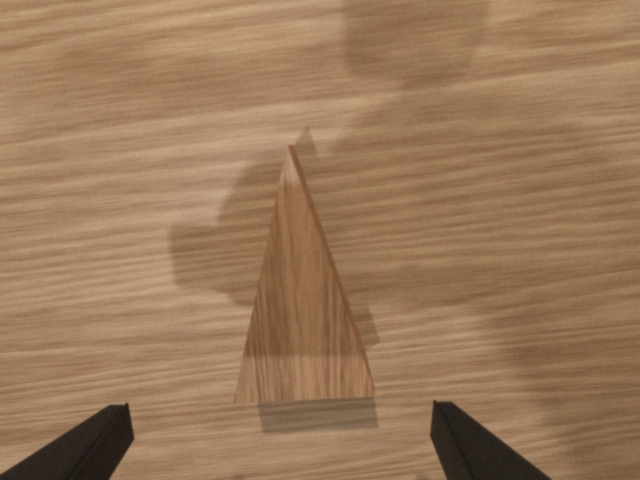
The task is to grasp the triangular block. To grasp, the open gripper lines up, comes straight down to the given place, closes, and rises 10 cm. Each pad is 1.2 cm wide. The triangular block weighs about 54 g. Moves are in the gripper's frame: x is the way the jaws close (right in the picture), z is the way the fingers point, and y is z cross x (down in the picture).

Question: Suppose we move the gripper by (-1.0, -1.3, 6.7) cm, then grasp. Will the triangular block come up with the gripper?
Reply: Yes

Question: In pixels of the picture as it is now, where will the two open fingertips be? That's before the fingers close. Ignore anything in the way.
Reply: (182, 283) and (365, 281)

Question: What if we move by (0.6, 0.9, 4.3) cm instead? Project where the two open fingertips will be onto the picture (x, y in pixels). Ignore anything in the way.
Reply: (205, 356) and (410, 355)

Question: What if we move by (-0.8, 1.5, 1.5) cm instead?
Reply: (137, 424) and (390, 422)
